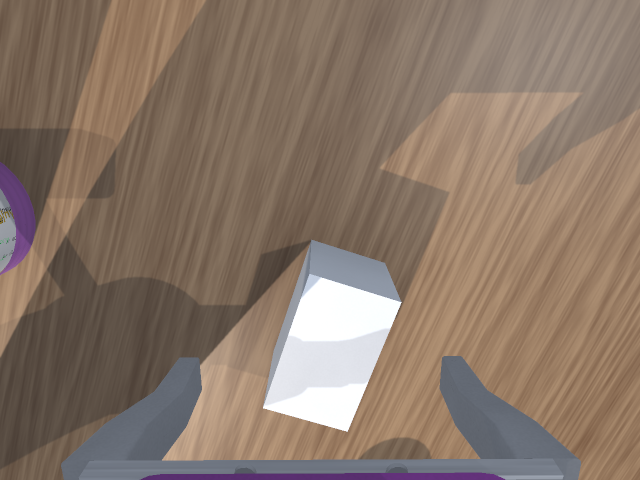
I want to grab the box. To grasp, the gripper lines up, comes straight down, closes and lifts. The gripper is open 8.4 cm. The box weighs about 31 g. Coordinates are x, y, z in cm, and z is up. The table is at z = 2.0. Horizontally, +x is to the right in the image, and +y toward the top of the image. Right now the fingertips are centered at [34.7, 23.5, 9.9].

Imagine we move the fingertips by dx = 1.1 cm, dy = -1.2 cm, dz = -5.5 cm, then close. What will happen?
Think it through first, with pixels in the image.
Open fingertips: [255, 330] and [431, 329]
Their height above the table: 2.4 cm
Way in: clear.
The fingers overlap it by 2.4 cm from their tips.
Width at the pads: 4.4 cm
Once gripped, the pads press on it about 15° from head-on.
Weight: about 31 g
Center of mass: [328, 330], 0.0 cm horizontally from the middle of where it's gripped
The pads can hold that.
Answer: It's held firmly, and lifts cleanly.

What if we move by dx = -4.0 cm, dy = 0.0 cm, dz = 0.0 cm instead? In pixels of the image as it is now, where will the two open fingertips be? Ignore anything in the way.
[85, 374] and [326, 373]

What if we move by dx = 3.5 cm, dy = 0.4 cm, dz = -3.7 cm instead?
[304, 316] and [501, 315]
